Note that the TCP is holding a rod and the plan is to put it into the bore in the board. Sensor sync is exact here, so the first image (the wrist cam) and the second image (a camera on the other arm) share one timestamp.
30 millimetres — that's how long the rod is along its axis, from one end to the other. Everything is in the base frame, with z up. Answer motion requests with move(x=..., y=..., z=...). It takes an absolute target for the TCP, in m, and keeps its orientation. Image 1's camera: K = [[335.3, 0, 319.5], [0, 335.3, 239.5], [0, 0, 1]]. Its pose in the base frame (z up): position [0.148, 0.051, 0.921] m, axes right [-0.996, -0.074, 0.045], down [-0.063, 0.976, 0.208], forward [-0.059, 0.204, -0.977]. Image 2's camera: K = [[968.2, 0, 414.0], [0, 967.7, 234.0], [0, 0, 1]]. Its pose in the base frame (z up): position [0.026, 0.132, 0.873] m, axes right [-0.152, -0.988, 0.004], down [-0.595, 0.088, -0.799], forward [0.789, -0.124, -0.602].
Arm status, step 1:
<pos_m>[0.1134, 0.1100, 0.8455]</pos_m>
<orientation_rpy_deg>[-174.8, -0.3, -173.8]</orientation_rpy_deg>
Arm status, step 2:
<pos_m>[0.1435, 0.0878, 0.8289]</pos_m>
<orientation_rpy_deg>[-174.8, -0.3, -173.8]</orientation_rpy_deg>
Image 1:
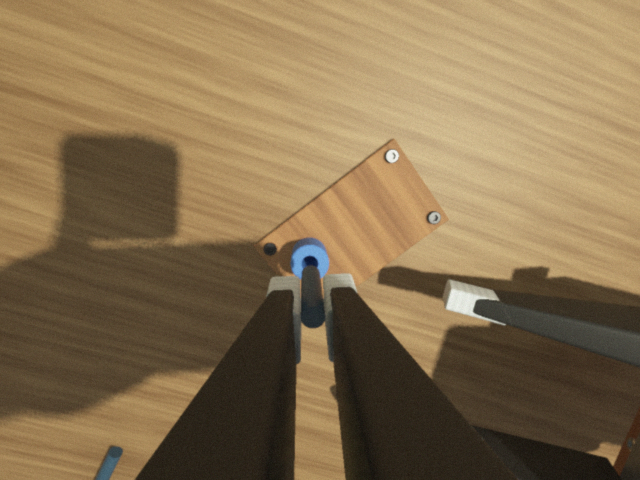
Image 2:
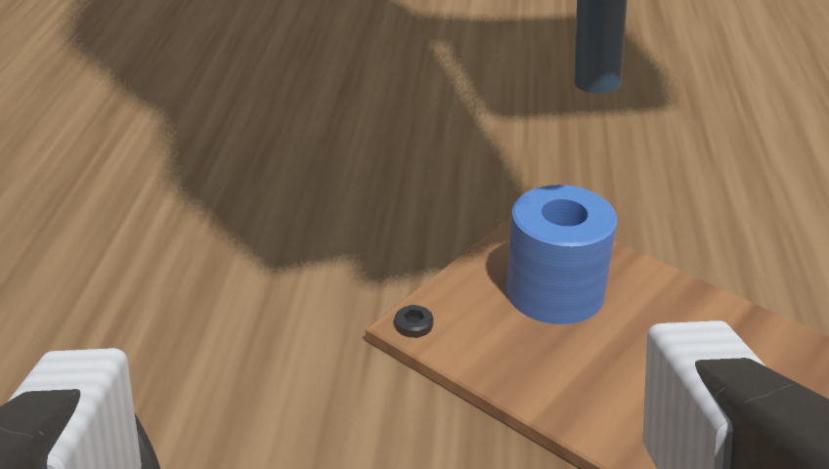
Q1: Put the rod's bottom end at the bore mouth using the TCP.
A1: move(x=0.1433, y=0.0904, z=0.8065)
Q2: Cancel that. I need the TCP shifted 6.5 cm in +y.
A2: move(x=0.1435, y=0.1528, z=0.8289)
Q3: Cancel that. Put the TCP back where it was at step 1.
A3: move(x=0.1134, y=0.1100, z=0.8455)
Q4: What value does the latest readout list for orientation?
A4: [-174.8, -0.3, -173.8]
